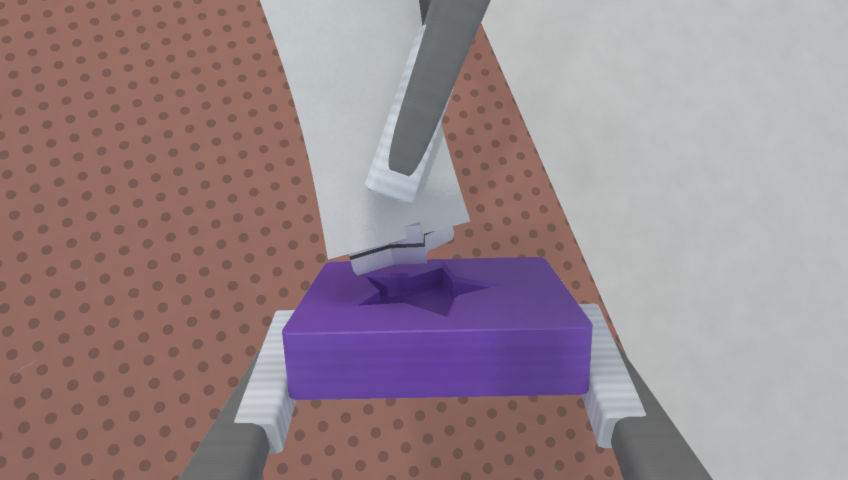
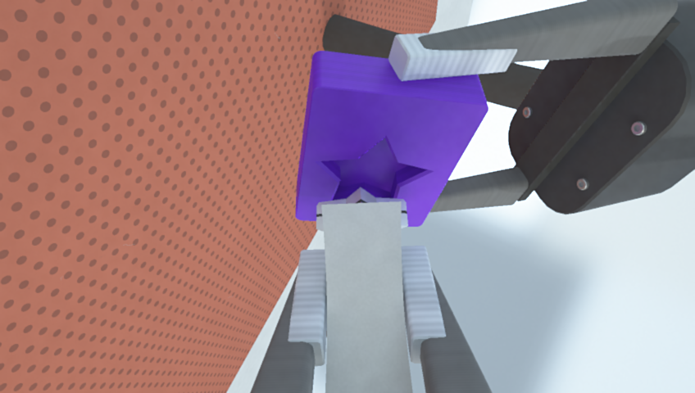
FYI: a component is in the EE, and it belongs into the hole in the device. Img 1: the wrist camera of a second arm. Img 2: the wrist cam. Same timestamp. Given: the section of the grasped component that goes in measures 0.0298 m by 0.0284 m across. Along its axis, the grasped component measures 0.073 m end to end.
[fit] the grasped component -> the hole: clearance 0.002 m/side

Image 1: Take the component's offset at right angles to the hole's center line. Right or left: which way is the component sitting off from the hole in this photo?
left

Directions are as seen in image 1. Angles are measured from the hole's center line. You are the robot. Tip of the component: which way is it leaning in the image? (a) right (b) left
a

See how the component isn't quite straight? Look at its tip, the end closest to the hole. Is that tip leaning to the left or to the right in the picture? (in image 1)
Right

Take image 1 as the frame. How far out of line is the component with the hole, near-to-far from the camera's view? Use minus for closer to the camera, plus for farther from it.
+3 mm

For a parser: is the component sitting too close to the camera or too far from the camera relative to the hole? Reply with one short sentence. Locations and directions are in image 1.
It is too far from the camera.
